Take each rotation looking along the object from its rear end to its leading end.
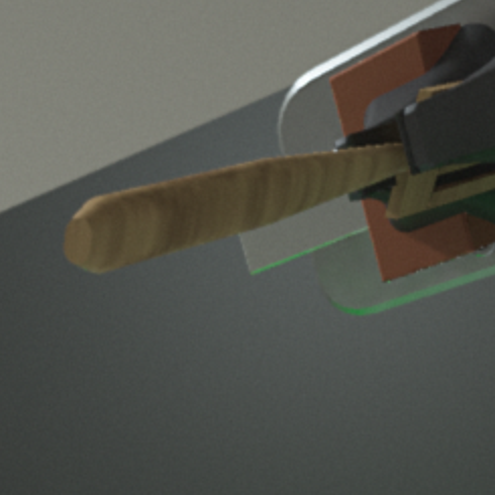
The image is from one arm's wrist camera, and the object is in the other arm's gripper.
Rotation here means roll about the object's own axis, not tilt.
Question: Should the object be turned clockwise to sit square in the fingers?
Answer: yes
